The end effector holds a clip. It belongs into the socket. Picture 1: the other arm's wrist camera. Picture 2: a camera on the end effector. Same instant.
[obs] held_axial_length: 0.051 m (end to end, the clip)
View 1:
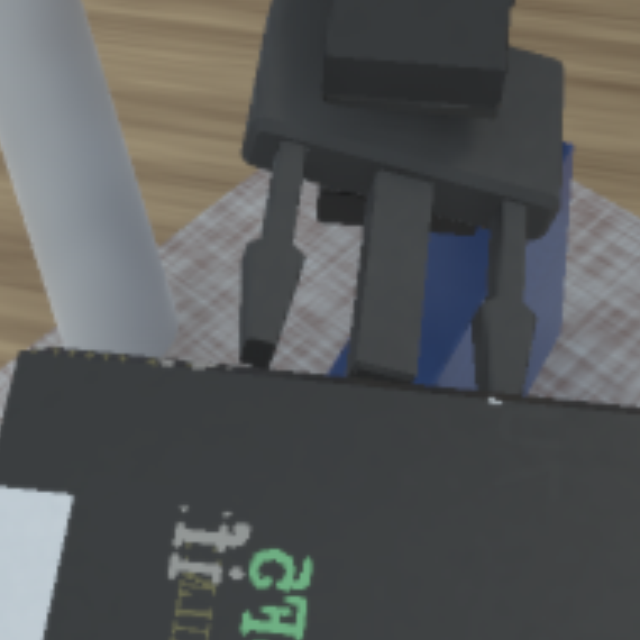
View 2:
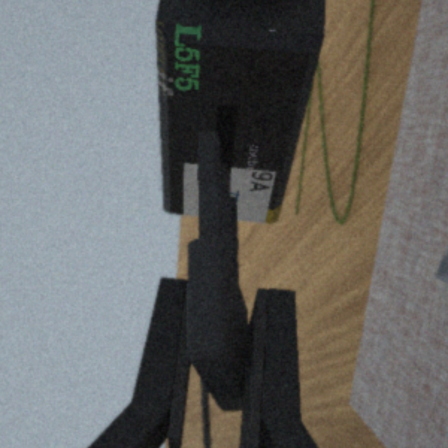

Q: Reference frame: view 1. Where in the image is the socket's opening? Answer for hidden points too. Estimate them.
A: (400, 461)
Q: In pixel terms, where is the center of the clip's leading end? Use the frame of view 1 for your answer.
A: (379, 384)
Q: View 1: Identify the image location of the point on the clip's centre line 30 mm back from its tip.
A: (402, 167)
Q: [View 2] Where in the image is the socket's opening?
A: (224, 150)
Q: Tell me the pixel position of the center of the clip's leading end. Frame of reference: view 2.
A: (219, 170)
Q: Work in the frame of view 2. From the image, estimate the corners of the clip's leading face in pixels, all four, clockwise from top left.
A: (198, 132), (217, 130), (237, 202), (220, 204)
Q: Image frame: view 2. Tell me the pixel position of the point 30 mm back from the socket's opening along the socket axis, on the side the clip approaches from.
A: (212, 262)
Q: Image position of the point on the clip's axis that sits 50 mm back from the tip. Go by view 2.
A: (222, 383)
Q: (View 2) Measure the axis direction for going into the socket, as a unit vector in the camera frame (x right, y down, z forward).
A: [0.12, -0.89, 0.44]
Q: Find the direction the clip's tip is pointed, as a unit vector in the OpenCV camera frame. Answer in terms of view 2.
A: [0.02, -0.89, 0.45]
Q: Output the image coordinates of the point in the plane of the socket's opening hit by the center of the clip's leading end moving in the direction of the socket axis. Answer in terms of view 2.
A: (222, 142)
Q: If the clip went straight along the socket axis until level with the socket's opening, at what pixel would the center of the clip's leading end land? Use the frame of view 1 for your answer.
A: (371, 455)
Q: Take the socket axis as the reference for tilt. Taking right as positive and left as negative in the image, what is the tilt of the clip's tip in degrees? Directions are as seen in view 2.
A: -5.7°
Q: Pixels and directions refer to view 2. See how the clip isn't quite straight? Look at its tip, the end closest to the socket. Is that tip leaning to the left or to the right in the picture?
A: Left
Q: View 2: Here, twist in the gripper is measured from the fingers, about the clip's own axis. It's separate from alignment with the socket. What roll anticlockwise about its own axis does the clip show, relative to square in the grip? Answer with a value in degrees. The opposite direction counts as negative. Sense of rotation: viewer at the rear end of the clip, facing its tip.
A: 13.1
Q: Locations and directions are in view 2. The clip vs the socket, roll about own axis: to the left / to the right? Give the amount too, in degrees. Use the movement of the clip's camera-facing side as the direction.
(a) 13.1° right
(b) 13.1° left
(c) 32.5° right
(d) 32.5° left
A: b
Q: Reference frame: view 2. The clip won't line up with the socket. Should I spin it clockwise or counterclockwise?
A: Spin it 13.1° clockwise.
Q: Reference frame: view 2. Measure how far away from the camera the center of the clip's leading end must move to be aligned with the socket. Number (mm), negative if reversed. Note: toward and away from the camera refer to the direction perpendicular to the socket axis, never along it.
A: 3
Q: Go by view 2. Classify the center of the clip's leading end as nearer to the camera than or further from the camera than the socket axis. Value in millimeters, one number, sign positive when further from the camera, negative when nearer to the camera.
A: -3
